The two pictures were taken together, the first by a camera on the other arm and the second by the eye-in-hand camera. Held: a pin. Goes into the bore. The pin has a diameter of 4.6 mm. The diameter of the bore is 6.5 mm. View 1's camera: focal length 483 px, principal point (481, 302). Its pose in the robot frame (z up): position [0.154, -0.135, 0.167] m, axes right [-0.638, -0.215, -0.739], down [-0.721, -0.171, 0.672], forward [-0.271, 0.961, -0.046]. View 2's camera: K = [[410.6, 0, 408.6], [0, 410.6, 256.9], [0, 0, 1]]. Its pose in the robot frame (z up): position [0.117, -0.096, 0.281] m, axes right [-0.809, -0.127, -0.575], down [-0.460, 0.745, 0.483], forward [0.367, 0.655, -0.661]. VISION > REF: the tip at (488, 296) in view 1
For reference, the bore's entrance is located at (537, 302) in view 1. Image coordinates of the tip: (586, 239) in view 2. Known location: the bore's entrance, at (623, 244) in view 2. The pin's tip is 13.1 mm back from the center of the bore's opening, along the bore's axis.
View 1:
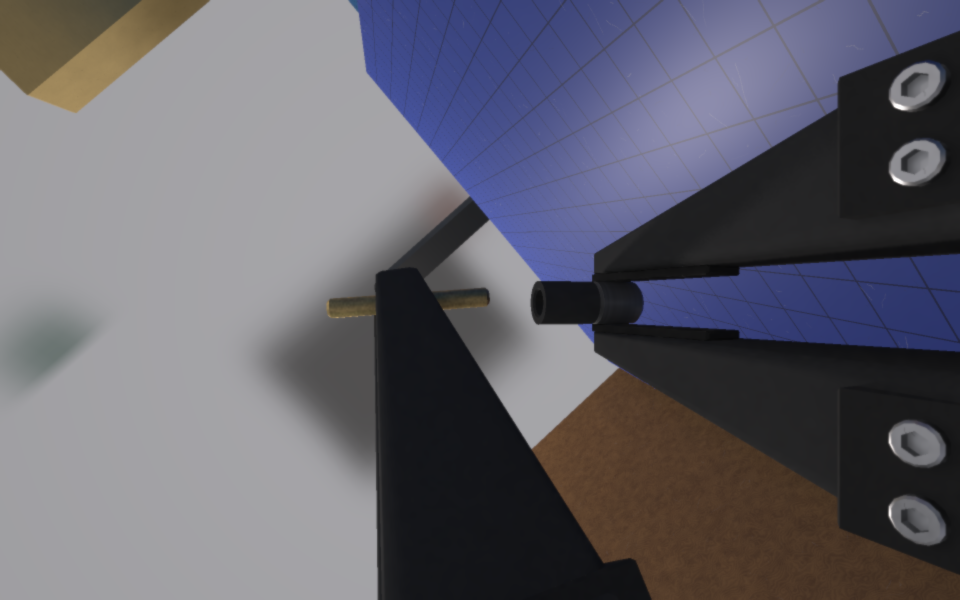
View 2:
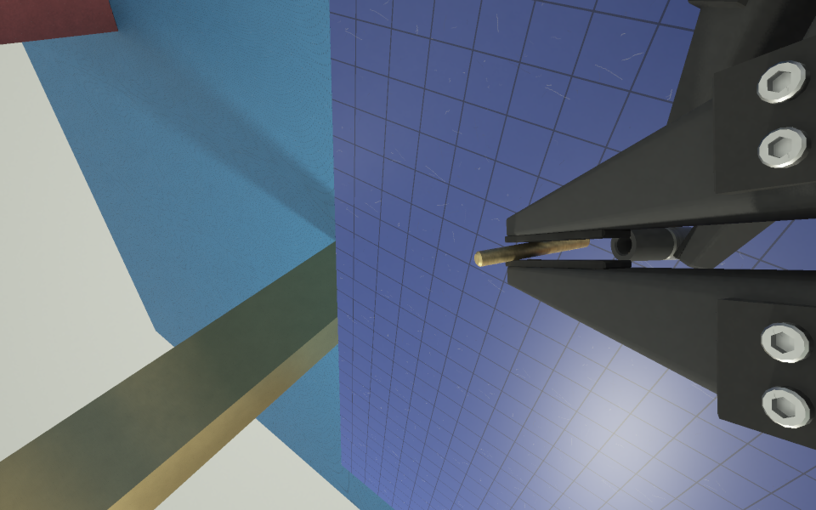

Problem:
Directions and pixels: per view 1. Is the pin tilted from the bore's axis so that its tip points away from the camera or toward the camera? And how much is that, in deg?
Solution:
7° toward
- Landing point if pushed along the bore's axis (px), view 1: (539, 296)
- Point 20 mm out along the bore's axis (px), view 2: (569, 245)
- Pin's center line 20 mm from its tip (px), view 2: (530, 249)
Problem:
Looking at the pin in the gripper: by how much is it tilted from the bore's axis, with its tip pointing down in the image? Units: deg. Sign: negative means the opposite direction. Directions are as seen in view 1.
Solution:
-4
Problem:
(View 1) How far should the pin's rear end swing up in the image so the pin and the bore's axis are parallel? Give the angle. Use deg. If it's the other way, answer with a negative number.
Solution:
4
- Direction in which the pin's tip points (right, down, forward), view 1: [0.99, -0.07, 0.12]
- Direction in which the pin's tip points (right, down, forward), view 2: [0.96, -0.16, 0.24]
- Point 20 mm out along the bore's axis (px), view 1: (460, 302)
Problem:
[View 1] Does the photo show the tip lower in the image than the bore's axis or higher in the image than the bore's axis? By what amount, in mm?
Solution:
1 mm higher
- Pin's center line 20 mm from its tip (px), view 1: (405, 302)
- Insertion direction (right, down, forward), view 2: [0.97, -0.02, 0.24]
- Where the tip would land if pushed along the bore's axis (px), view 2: (621, 239)
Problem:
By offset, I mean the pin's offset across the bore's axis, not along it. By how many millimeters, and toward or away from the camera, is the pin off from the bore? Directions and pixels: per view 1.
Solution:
1 mm toward the camera.
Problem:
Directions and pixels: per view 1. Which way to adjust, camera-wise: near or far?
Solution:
Far.
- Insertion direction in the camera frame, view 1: [0.97, 0.00, 0.24]
